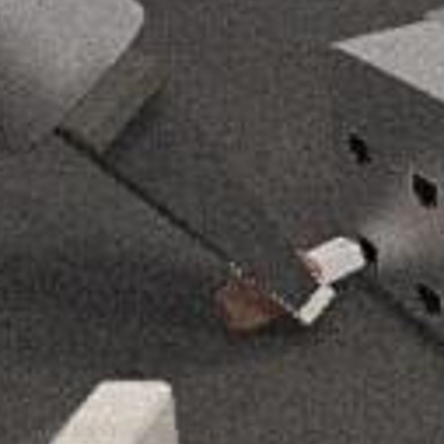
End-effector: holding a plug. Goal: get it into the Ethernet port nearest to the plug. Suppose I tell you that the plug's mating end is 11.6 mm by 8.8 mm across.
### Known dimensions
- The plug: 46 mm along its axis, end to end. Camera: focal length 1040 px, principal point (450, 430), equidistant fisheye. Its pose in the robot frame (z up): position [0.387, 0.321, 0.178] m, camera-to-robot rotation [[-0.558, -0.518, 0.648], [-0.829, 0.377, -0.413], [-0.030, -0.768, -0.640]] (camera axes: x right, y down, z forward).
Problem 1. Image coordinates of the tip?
(353, 250)
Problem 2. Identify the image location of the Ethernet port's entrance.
(367, 249)
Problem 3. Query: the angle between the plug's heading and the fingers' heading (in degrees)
63.8 deg
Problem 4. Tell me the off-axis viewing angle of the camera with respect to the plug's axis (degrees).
68.4 deg
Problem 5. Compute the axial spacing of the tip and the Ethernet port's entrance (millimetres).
2.7 mm
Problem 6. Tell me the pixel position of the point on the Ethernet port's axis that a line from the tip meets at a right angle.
(360, 252)
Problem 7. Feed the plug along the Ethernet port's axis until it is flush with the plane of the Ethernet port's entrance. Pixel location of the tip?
(360, 247)
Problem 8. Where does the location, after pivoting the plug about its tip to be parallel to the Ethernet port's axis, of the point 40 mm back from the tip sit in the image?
(236, 292)
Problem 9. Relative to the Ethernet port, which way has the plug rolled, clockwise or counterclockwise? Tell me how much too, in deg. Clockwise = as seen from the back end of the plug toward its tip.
Unclear from this view: somewhere between 7.0 deg clockwise and 37.0 deg counterclockwise. I'd look again from closer, or from another side.
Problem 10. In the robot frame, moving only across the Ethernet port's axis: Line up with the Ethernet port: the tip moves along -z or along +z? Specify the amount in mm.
+z, 1.5 mm
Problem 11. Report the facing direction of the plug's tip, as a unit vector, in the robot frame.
[0.03, -0.99, 0.10]
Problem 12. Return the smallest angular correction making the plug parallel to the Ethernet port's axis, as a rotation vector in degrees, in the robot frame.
[6, 0, -2]
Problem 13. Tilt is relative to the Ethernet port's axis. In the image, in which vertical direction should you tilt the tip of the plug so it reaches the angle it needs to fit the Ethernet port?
Down
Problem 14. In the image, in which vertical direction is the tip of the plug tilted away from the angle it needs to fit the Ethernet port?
Up
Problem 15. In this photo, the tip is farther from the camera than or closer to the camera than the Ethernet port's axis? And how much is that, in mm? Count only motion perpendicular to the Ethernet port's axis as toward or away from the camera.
Can't tell exactly from this view: somewhere between 3.0 mm farther and 15.0 mm farther. A closer look or another angle would help.
